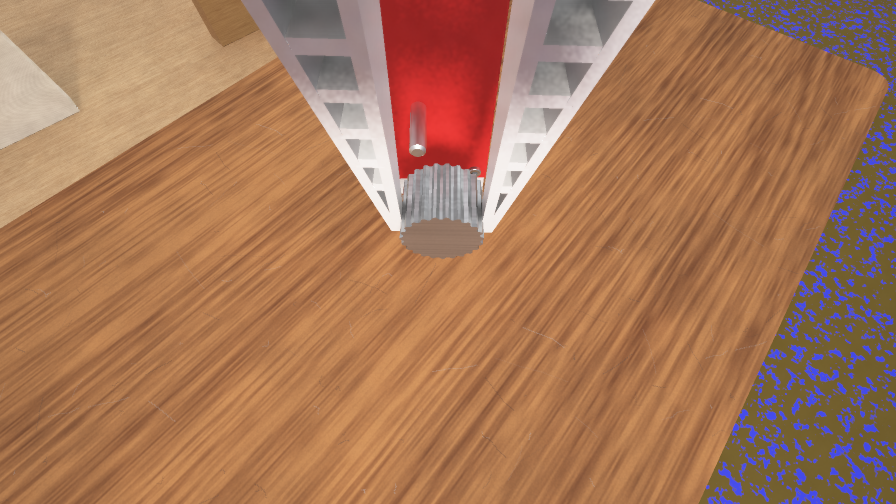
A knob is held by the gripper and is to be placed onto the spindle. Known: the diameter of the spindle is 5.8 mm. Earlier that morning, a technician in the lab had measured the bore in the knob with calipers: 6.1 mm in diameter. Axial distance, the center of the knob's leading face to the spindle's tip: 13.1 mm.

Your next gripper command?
Shift the knob 8.3 mm left and 2.5 mm towards the camera. Then push it straight on.

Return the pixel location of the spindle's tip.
(417, 152)

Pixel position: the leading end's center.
(442, 189)

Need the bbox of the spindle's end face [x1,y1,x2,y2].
[411, 148, 423, 156]

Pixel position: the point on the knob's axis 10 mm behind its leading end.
(442, 215)

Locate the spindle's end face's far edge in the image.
(417, 156)

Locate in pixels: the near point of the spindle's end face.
(417, 148)

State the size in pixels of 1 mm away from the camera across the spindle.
2.1

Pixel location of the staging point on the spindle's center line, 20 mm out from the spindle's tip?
(416, 202)

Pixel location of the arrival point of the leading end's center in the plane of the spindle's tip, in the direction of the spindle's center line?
(442, 158)

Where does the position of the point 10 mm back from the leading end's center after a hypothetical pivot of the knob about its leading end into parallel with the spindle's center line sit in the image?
(443, 214)
